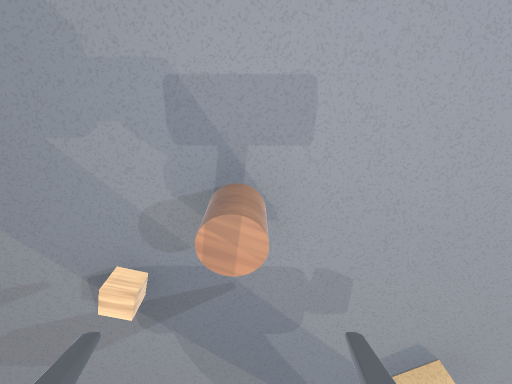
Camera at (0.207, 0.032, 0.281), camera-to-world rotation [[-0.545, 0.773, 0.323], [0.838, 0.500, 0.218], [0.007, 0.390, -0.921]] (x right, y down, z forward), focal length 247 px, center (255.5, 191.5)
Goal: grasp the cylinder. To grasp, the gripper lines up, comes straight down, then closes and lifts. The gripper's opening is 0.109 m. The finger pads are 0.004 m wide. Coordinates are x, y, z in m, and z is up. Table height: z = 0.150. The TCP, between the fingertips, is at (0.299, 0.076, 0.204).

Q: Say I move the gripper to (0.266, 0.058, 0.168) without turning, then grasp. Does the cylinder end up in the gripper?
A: Yes.

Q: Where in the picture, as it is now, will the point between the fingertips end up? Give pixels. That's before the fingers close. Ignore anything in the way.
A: (233, 221)
